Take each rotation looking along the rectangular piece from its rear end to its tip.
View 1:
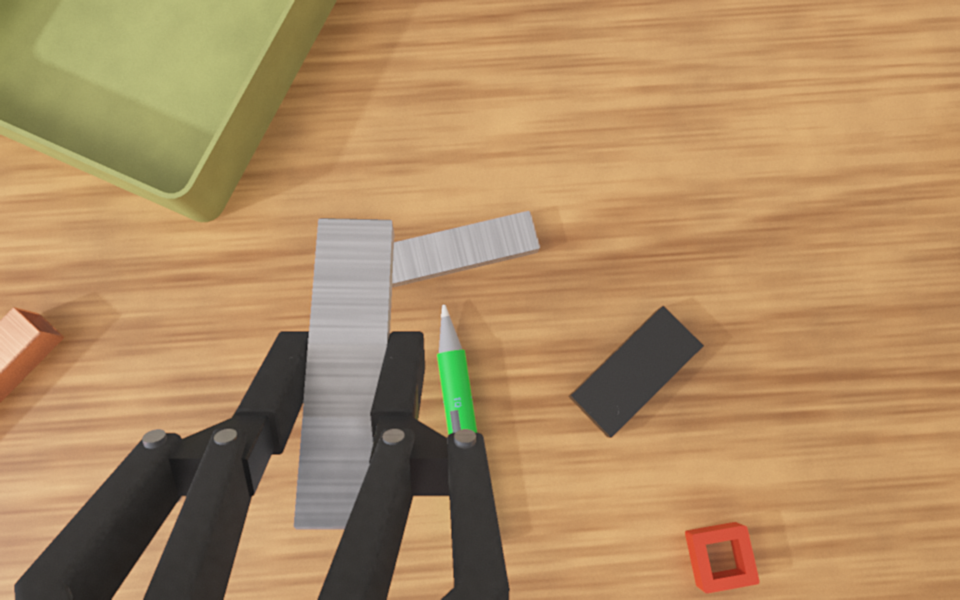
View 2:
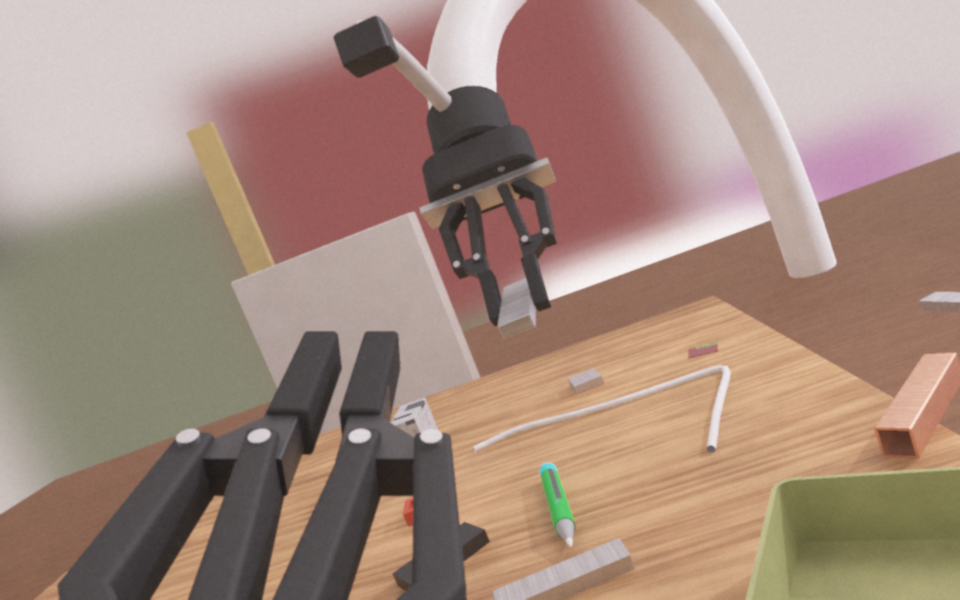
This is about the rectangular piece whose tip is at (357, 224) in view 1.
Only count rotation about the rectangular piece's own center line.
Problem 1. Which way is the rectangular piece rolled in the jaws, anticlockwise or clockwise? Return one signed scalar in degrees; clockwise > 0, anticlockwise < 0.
3.3
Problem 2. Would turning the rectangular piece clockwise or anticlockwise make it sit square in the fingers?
anticlockwise
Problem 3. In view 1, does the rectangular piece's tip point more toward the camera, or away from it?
away
